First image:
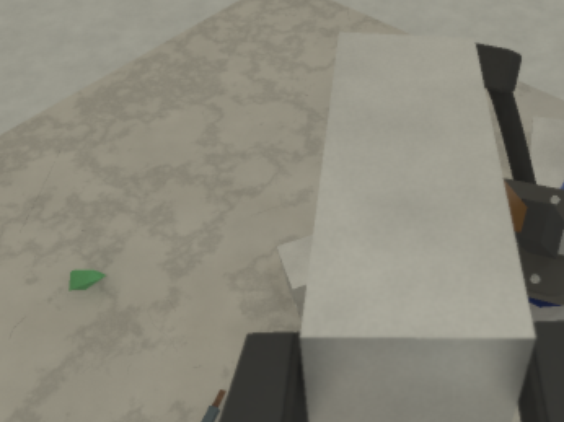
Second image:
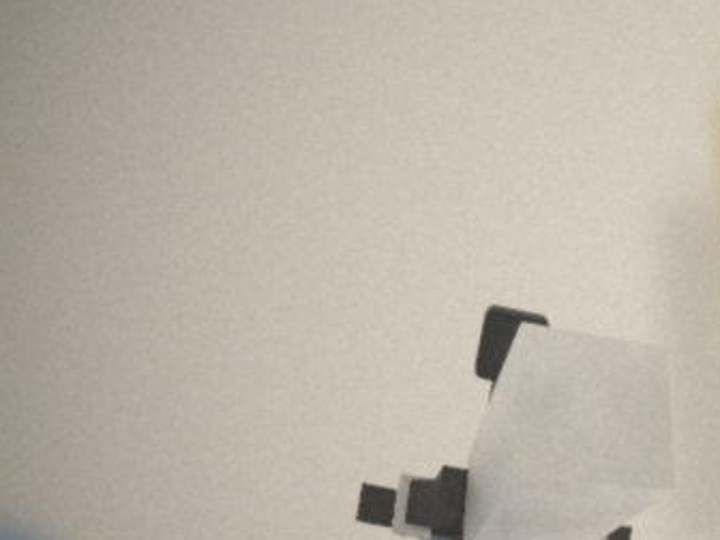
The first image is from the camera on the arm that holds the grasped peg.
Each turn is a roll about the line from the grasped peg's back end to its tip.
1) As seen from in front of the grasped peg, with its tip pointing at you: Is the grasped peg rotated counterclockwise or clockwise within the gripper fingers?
counterclockwise
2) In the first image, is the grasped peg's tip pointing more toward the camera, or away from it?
away
